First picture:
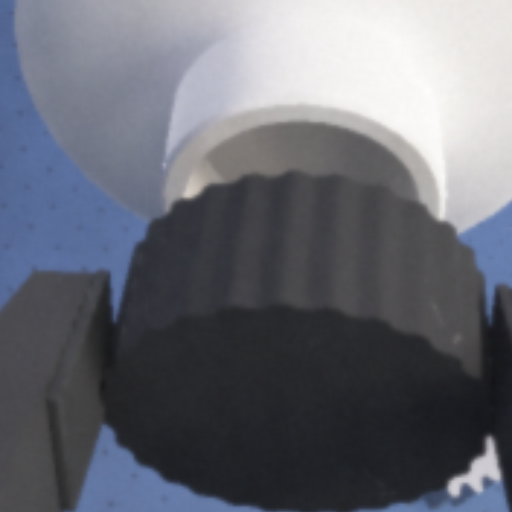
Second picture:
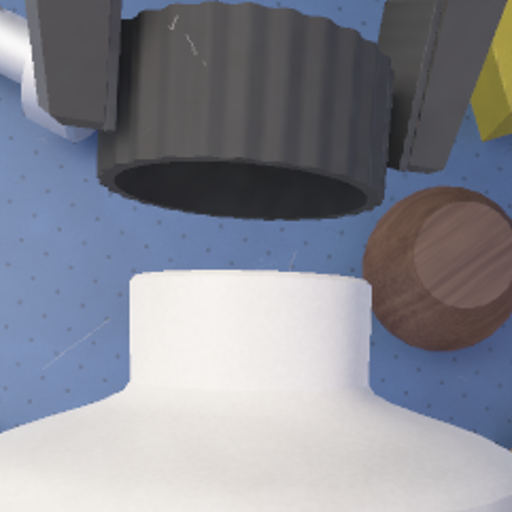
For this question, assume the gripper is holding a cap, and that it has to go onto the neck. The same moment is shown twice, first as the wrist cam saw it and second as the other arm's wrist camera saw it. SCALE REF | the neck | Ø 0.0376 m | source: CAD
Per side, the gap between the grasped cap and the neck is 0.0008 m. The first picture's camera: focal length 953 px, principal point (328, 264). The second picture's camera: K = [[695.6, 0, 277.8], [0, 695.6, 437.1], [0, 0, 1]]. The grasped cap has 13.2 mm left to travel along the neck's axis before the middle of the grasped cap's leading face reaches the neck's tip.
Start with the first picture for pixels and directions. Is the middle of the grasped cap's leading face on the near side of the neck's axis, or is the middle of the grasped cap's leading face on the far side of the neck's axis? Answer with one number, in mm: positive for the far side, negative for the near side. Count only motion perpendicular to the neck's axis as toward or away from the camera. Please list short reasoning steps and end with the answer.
The first picture: leading end at (307, 299), neck at (302, 210)
The second picture: leading end at (242, 194), neck at (251, 280)
Let g be the gap along the axis, d the offset away from the first picture's camera, and s the offset to the right in the first picture
s ≈ 0.9 mm
In the first picture it looks 11.0 mm out along the axis: 0.72 g + 0.69 d = 11.0
In the second picture it looks 13.1 mm out along the axis: 1.0 g - 0.07 d + 0.03 s = 13.1
Solving: g = 13.2 mm, d = 2.1 mm
=> 2.1
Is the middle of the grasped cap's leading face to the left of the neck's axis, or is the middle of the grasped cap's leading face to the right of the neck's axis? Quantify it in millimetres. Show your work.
Leading end at (307, 299), neck at (302, 210)
Gap along the axis ≈ 13.2 mm
Pushed straight on, it lands at (309, 221)
Its miss has a component of 7.1 px right
Scale that way ≈ 7.55 px/mm
Offset = 7.1 / 7.55 = 0.9 mm
=> right, 0.9 mm
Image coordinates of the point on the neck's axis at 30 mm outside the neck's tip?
(295, 405)
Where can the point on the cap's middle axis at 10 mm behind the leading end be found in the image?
(301, 366)
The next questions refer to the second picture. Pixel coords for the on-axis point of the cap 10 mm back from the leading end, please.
(245, 127)
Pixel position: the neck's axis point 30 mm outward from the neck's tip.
(254, 77)
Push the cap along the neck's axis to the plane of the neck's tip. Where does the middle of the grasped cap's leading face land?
(241, 281)
